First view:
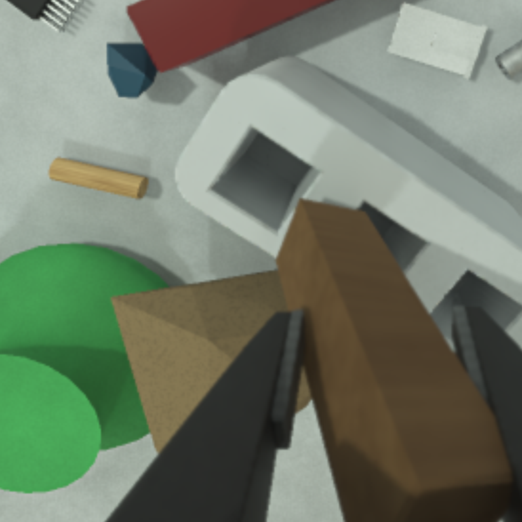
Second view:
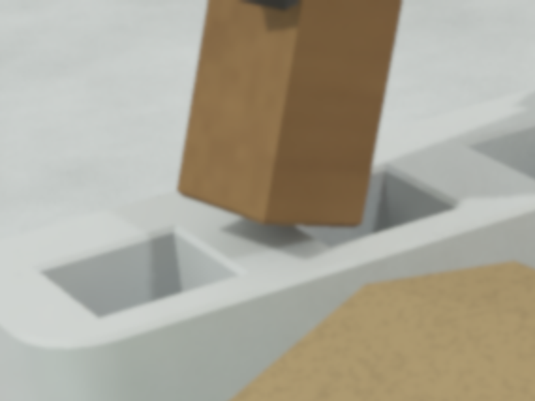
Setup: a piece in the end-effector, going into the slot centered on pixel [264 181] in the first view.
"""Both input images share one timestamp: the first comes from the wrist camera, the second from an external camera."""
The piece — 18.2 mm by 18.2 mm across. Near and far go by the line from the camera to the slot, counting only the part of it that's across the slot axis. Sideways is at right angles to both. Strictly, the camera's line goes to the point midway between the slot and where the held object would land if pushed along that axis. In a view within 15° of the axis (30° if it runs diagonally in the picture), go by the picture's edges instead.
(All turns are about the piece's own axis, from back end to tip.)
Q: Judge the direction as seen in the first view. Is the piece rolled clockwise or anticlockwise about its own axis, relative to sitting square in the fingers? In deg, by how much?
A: Clockwise, 25°
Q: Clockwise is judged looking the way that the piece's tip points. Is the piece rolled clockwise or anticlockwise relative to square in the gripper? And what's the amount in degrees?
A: Clockwise, 25°
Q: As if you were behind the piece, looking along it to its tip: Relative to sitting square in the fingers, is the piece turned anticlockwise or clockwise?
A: Clockwise
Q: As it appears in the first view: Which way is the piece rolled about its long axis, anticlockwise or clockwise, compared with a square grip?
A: Clockwise
